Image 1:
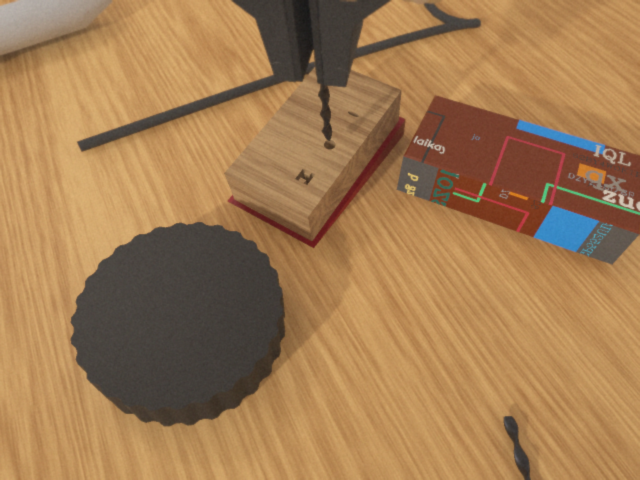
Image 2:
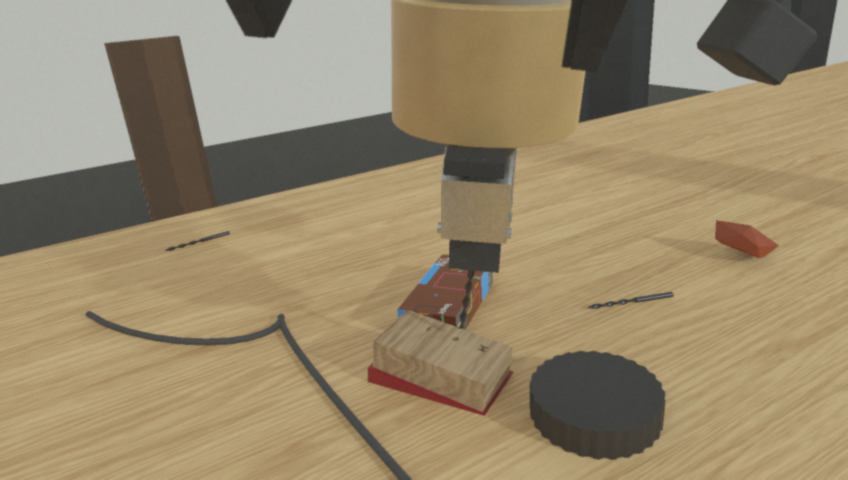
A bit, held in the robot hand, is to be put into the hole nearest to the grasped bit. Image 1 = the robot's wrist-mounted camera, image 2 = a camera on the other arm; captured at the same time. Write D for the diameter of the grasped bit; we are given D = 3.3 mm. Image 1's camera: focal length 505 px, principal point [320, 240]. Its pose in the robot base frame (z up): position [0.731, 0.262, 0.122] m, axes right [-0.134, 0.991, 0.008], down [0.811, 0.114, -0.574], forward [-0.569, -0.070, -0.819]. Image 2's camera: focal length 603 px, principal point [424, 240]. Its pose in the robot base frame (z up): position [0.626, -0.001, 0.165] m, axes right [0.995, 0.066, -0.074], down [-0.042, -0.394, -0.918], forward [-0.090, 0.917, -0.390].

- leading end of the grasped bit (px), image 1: [327, 136]
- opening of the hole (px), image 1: [329, 144]
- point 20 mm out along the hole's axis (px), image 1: [326, 100]
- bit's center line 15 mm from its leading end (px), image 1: [324, 105]
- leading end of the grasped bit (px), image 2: [461, 327]
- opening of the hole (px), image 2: [455, 338]
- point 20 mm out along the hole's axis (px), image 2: [458, 303]
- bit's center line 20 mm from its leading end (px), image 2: [467, 292]
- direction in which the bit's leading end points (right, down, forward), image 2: [-0.12, 0.89, 0.44]
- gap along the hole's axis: 6.6 mm
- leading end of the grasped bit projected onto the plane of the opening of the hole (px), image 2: [460, 339]
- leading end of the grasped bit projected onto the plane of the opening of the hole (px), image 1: [328, 150]

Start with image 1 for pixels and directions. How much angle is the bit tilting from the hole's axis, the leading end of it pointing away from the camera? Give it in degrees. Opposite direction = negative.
4

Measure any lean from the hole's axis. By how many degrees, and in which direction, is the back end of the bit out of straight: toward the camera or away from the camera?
4°, toward the camera

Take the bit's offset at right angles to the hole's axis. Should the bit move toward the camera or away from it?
away

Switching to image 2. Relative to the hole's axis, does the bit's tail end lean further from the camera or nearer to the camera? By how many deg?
further, 1°

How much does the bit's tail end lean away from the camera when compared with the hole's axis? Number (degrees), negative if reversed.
1
